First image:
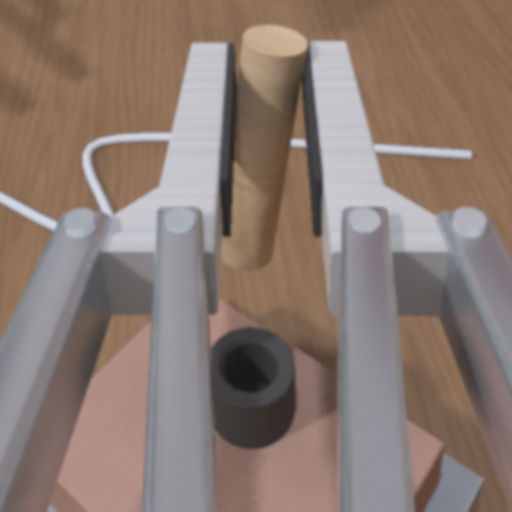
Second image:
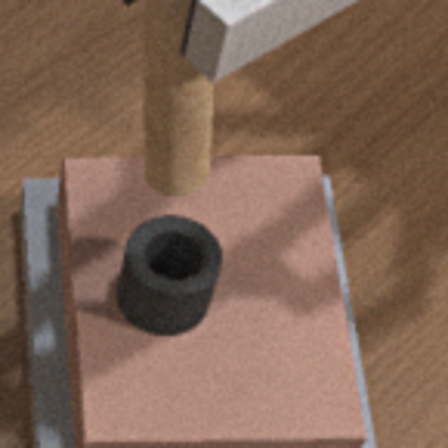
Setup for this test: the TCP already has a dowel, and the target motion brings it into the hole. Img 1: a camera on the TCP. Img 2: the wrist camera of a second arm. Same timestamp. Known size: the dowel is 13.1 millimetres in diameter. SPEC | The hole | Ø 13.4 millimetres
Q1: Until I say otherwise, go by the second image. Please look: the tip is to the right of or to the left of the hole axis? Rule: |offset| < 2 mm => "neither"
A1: left

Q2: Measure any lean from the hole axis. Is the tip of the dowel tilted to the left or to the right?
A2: The tip is tilted to the right.

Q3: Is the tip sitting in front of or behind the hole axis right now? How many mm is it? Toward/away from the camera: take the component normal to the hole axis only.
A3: in front, 5.5 mm

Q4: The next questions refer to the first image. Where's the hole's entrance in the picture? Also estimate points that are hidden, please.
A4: (250, 364)

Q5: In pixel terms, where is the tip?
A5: (244, 249)

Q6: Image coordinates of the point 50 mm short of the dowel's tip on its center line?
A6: (272, 61)

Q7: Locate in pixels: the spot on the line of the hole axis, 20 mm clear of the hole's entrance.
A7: (247, 307)

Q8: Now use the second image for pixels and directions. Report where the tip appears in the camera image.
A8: (177, 172)

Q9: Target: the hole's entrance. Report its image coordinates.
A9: (174, 252)

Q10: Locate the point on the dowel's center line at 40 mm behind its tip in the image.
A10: (180, 9)

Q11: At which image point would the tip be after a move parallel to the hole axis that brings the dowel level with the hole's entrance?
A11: (154, 268)

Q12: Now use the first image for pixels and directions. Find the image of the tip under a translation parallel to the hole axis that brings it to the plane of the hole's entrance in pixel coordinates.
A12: (248, 340)
